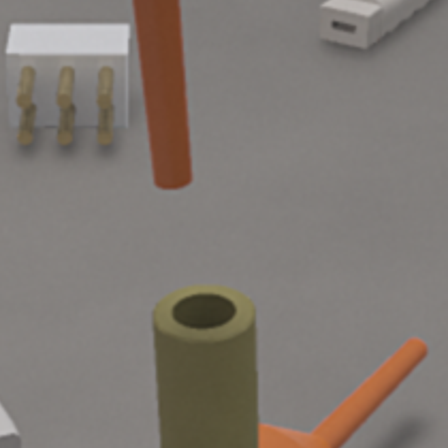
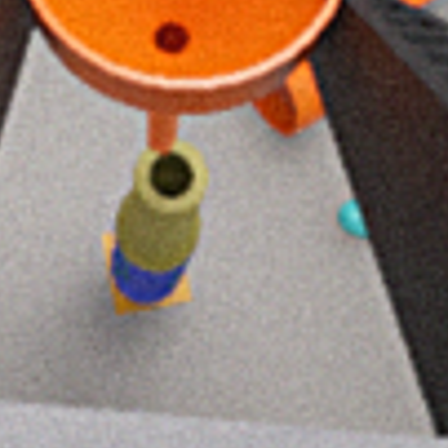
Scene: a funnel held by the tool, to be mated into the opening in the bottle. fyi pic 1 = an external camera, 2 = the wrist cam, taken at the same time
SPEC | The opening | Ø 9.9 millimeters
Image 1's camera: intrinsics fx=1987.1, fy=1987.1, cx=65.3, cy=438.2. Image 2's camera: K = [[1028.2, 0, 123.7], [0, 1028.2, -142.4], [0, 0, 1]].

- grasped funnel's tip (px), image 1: (173, 180)
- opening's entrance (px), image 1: (203, 311)
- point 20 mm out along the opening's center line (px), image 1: (198, 197)
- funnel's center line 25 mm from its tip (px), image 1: (158, 20)
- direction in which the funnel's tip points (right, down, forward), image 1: [0.11, 0.80, 0.59]
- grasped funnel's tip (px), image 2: (160, 139)
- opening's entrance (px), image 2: (171, 175)
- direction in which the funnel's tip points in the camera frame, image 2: [0.00, 0.54, 0.84]
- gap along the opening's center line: 23.5 mm
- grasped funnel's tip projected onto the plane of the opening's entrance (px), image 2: (154, 169)
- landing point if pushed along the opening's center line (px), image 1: (180, 315)

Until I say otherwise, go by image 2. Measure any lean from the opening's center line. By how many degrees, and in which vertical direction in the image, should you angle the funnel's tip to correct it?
1.8° up

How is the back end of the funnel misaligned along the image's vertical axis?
Tilted up

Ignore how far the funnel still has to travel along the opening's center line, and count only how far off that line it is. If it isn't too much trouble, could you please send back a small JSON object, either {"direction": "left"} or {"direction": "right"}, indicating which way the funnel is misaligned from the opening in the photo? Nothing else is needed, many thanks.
{"direction": "left"}

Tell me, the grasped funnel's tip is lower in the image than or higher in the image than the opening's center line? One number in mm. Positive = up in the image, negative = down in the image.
1.1

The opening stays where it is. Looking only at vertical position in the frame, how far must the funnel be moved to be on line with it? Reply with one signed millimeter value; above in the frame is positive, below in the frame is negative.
-1.1 mm

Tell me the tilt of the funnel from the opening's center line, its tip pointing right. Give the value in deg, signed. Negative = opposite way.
1.4

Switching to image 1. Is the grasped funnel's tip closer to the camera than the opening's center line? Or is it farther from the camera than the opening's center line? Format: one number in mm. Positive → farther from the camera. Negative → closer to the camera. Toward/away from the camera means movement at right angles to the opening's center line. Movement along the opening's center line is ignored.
-0.7
